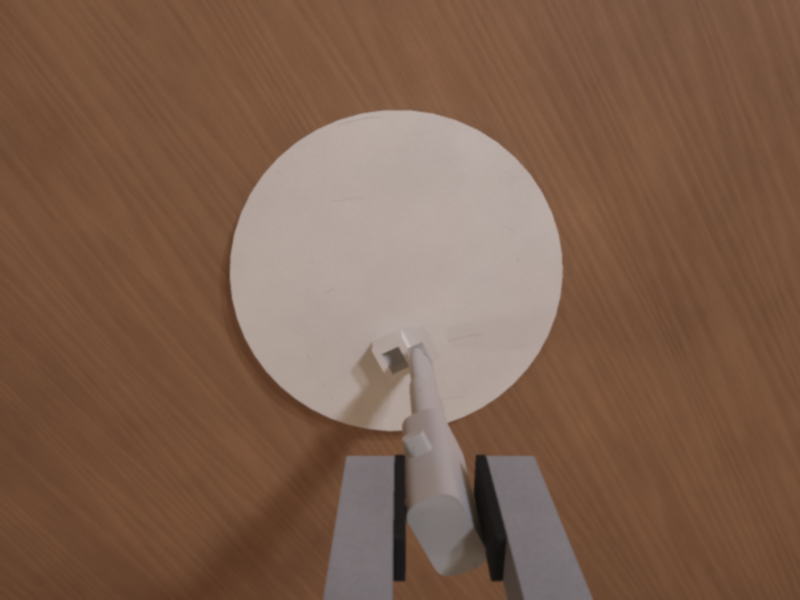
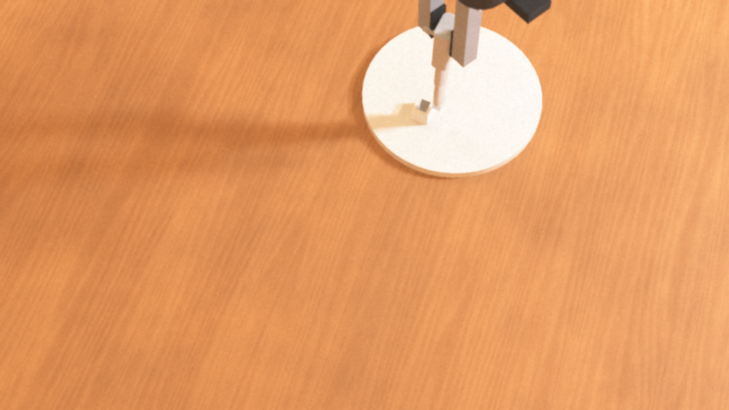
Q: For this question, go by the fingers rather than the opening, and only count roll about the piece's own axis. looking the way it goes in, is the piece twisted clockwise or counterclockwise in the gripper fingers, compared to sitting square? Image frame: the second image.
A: counterclockwise
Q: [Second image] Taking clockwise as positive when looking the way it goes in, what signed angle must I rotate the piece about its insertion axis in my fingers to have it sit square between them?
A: 25°
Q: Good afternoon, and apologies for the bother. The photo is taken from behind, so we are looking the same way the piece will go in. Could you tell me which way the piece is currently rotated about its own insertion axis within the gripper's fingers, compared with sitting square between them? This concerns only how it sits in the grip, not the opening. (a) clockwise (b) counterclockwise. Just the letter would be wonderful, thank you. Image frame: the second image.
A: b
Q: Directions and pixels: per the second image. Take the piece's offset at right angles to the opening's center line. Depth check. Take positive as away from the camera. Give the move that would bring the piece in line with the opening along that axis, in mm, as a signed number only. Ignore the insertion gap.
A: +2.1
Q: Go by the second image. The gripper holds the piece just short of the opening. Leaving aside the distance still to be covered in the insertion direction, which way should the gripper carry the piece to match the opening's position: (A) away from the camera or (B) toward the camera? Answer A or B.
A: A
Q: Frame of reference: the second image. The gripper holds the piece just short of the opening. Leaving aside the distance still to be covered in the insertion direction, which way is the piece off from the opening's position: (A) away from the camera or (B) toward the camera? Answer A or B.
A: B
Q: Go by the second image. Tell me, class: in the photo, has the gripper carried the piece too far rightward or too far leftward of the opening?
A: It has carried it too far rightward.
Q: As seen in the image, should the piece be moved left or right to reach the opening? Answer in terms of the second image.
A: Left
